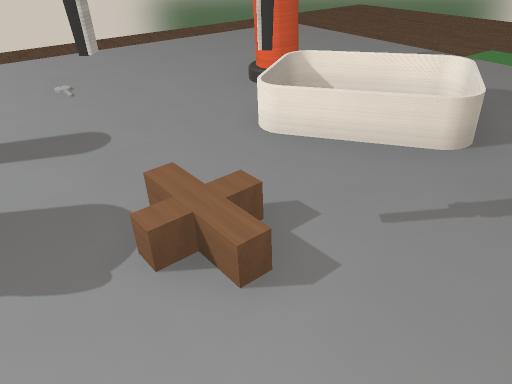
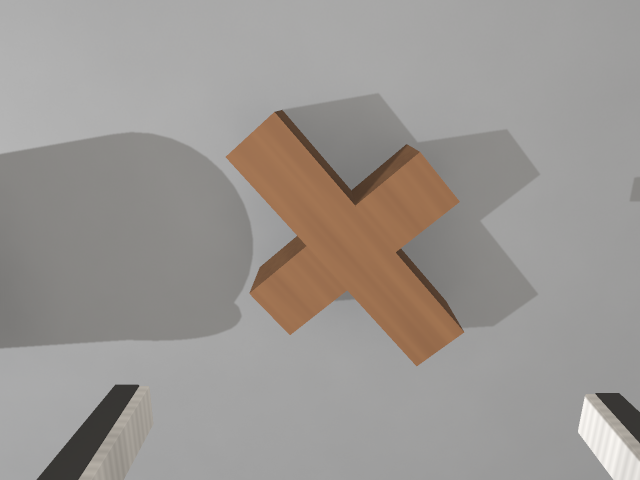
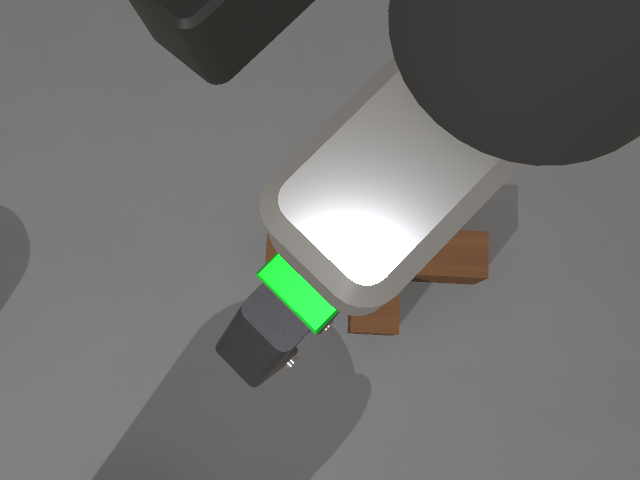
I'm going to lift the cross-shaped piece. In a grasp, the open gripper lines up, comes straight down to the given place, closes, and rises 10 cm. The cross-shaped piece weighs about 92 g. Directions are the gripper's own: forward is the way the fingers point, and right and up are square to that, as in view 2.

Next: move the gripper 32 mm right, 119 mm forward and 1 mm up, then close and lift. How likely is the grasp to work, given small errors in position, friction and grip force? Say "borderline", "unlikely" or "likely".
unlikely

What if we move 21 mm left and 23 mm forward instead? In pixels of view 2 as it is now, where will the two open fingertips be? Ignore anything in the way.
[103, 349] and [454, 355]
